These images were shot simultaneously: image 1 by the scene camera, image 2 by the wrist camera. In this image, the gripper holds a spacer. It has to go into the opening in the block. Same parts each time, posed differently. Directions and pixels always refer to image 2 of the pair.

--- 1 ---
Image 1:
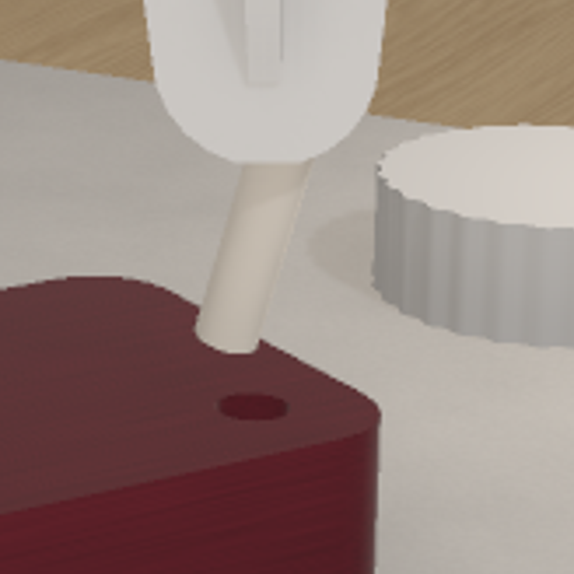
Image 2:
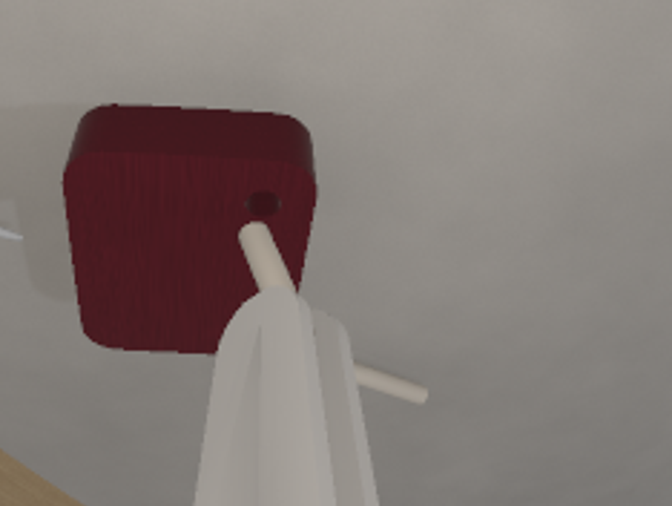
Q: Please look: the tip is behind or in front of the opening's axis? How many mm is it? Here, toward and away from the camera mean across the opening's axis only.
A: 2.0 mm behind

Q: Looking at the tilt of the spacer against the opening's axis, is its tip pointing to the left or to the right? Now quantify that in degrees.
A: 15° left
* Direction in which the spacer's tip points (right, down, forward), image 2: [-0.28, -0.65, 0.71]

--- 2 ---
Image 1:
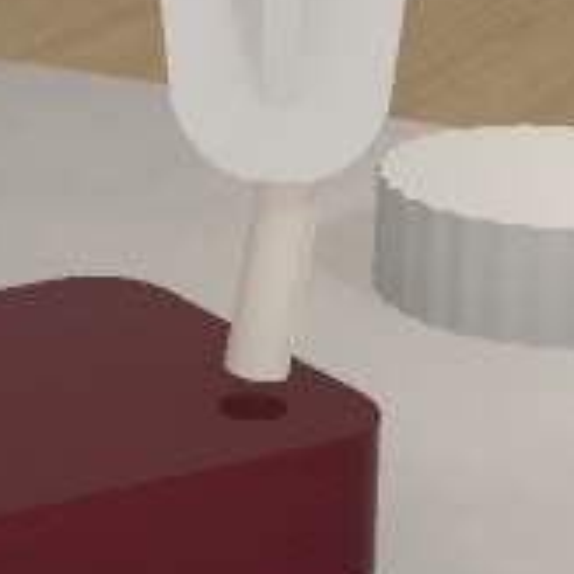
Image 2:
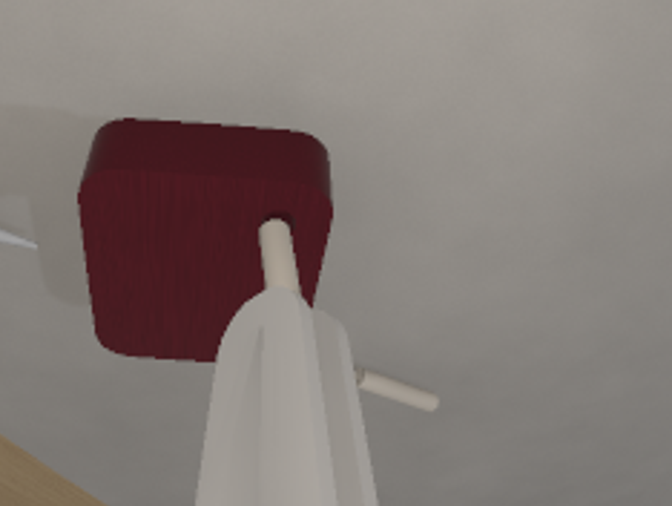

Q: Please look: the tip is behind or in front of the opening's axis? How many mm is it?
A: 1.0 mm in front

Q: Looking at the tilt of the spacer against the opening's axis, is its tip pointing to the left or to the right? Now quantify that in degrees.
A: 6° left
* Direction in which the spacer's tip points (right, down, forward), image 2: [-0.10, -0.69, 0.72]

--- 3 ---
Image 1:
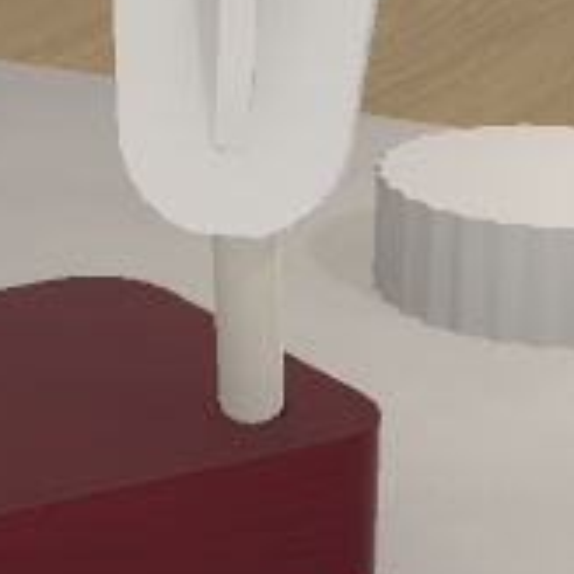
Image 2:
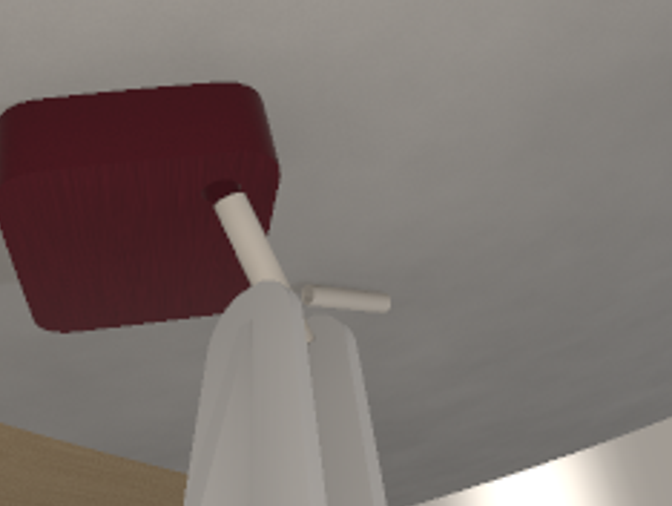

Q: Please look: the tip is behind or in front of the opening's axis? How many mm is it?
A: 1.3 mm behind

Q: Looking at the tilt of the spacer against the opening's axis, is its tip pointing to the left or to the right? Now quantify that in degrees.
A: 14° left
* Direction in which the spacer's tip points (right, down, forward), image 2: [-0.43, -0.89, 0.12]

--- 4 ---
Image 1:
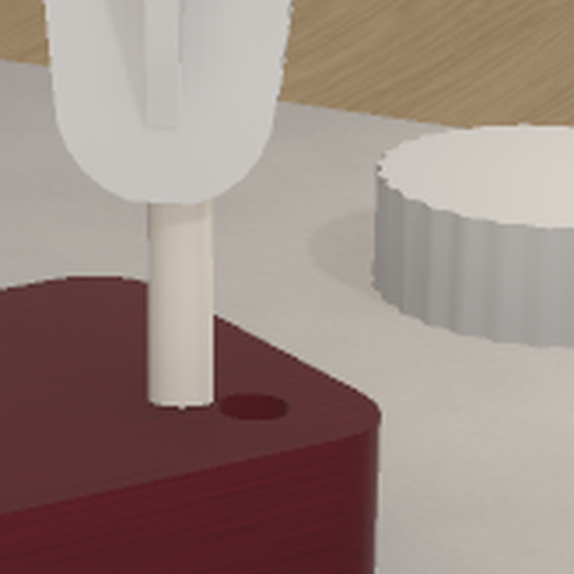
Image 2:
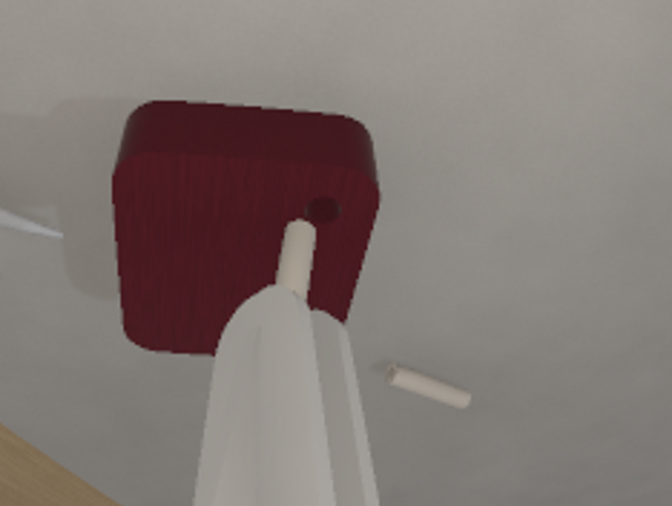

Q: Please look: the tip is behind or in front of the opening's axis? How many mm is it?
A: 5.3 mm behind

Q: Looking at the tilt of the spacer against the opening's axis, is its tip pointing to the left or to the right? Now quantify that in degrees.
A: 7° right
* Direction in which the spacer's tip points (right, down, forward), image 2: [0.13, -0.71, 0.70]

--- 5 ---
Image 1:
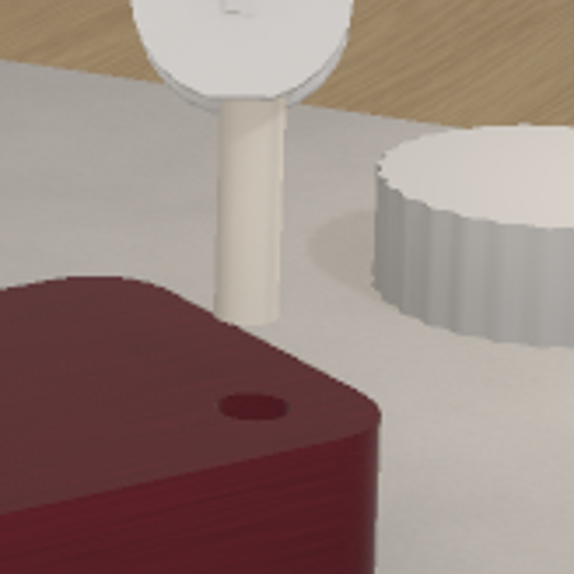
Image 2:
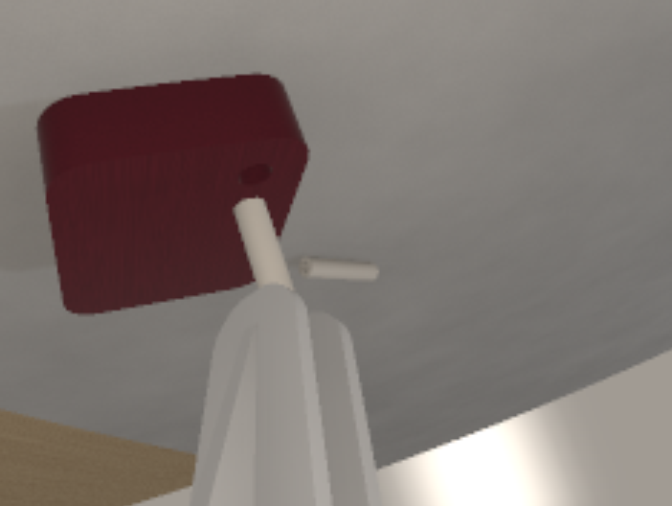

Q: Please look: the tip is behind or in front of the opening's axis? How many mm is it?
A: 2.5 mm in front

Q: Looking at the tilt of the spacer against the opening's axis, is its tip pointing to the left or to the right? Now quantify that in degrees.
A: 0°
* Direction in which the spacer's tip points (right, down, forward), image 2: [-0.29, -0.87, 0.40]

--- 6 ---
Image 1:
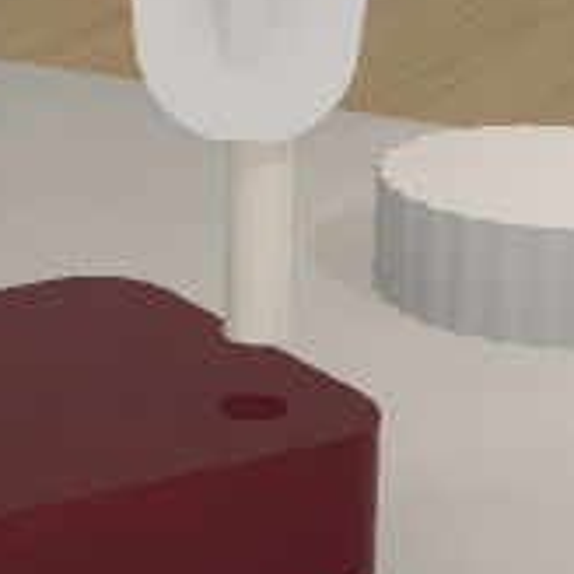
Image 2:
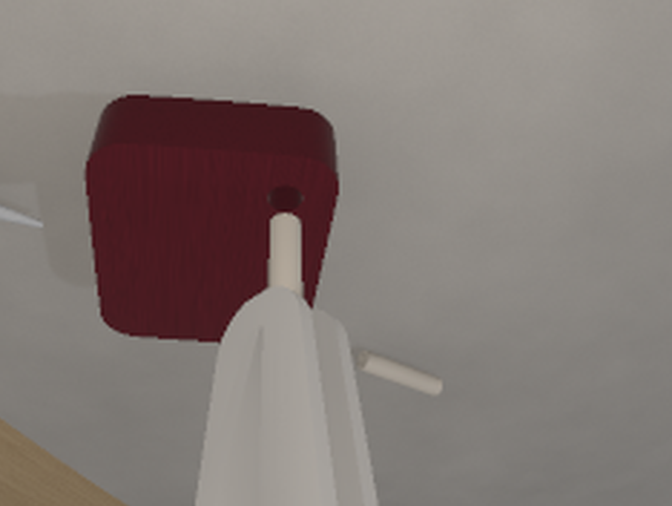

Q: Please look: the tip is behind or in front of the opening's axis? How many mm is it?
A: 0.0 mm

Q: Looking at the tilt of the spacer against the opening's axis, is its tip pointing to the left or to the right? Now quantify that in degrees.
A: 0°
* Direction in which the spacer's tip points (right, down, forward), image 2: [0.00, -0.76, 0.65]
